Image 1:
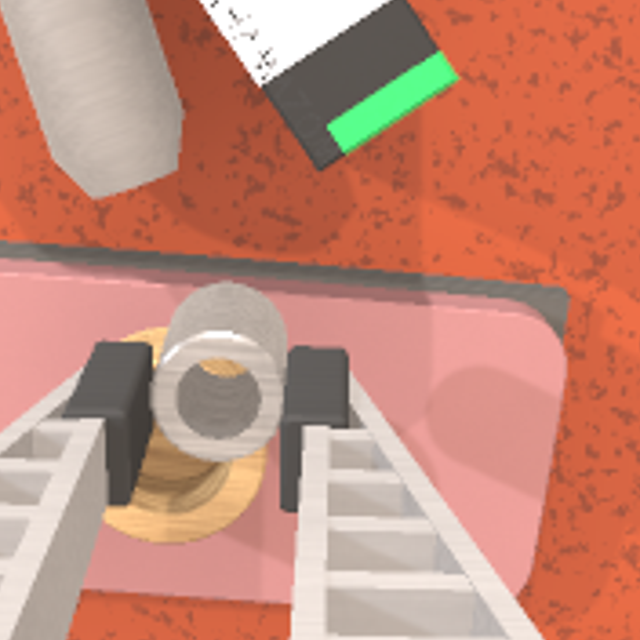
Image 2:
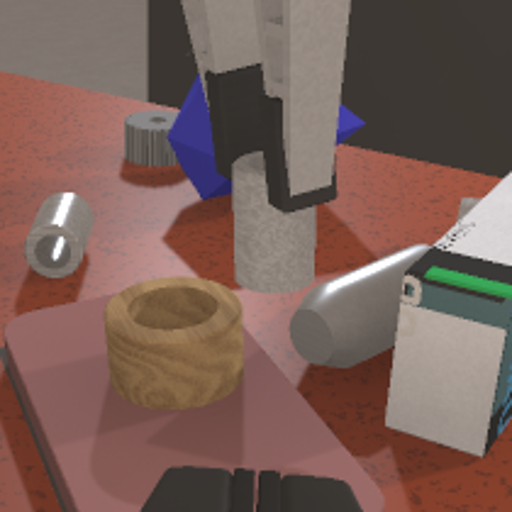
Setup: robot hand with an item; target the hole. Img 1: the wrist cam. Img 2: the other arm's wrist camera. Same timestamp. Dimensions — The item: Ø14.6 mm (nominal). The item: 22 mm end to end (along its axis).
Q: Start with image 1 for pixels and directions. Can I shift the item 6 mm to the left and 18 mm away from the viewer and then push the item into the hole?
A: No. Swing the item's rear end 2° to the right, pivoting on its tip. Then make that move, and guide it straight in.
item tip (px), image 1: (227, 340)
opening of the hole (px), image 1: (166, 455)
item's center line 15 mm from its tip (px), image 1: (221, 378)
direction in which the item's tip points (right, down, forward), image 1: [-0.03, -0.33, 0.94]
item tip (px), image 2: (274, 276)
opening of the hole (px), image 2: (172, 307)
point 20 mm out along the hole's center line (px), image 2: (166, 209)
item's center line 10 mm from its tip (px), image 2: (274, 226)
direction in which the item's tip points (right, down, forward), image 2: [0.06, 0.88, 0.46]
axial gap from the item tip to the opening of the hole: 5 mm
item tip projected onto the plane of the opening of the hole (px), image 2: (275, 303)
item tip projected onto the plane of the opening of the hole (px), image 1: (227, 327)
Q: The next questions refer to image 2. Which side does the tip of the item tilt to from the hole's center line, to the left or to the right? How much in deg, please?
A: 1° left
